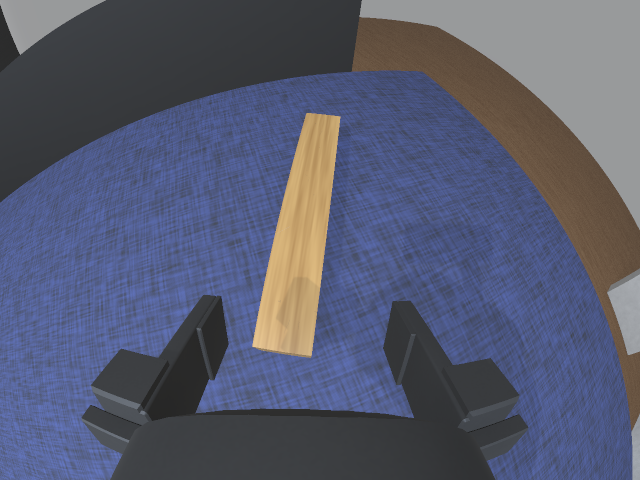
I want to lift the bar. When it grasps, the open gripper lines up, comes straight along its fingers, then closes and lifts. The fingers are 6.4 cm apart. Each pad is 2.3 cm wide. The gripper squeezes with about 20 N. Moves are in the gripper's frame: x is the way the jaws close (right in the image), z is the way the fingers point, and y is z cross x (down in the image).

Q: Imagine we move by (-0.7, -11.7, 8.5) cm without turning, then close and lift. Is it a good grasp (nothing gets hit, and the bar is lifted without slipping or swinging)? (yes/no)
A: no

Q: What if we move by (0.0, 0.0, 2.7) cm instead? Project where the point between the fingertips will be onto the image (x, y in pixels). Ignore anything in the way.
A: (307, 292)

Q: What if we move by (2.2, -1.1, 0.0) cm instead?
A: (367, 301)
